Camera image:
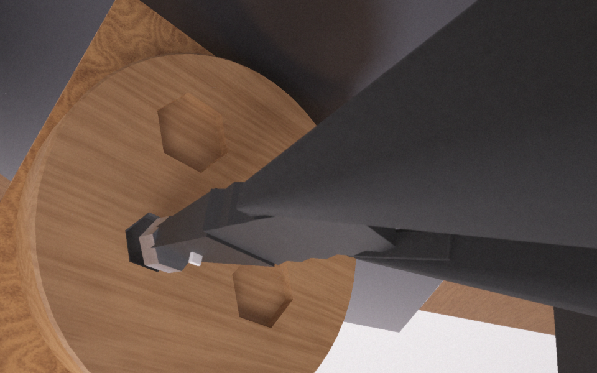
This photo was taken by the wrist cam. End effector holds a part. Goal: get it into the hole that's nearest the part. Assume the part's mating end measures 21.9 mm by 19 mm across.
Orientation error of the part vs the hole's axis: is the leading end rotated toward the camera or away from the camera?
Toward
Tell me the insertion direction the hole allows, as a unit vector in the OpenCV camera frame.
[-0.67, 0.21, 0.71]
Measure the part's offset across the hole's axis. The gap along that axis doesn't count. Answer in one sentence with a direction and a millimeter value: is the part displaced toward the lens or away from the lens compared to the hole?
It is displaced 1.7 mm toward the lens.
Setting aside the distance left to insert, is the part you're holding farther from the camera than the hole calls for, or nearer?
Nearer
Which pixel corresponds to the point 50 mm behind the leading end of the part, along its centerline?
(256, 227)
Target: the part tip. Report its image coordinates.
(161, 246)
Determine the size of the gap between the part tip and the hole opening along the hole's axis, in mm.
9.5 mm
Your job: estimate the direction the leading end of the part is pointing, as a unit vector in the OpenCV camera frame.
[-0.81, 0.20, 0.56]
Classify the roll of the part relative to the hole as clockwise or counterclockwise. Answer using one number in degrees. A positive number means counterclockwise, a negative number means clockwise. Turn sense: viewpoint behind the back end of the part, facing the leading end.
5
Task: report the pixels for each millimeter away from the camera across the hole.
2.3
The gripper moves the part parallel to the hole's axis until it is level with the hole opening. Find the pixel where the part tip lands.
(150, 248)
